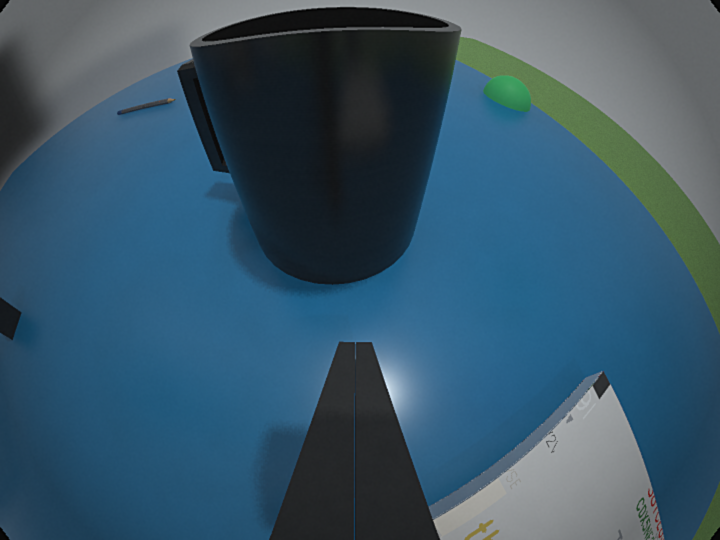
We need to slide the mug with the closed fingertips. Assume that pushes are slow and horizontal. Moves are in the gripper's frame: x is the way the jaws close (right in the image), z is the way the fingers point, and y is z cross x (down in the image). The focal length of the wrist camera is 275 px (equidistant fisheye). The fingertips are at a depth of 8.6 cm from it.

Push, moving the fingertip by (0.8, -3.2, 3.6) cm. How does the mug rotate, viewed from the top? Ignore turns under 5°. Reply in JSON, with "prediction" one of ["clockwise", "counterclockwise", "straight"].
{"prediction": "counterclockwise"}

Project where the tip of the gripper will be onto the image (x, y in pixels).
(376, 237)

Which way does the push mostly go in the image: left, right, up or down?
up

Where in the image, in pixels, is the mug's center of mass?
(317, 145)

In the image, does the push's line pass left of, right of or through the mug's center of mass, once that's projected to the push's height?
Right of it
